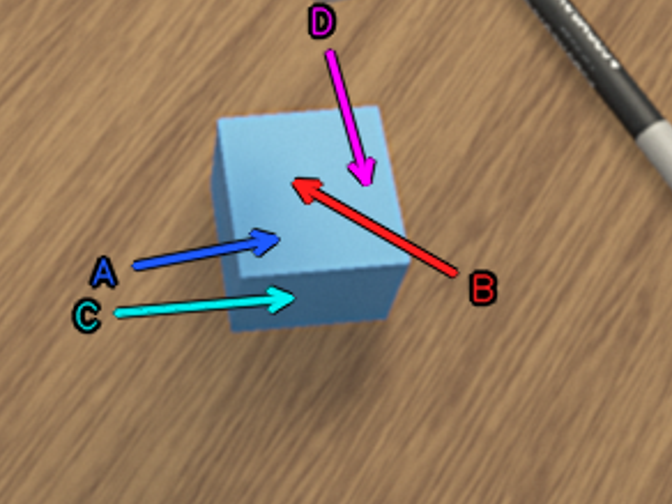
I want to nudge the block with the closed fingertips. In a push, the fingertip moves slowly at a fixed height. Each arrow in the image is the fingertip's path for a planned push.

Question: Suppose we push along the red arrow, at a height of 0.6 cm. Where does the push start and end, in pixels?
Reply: From (453, 273) to (297, 183)

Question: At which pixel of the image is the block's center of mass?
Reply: (303, 220)

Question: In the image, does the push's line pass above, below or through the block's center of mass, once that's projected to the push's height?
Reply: Above it

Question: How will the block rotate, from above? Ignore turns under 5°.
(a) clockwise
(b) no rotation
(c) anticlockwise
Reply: c
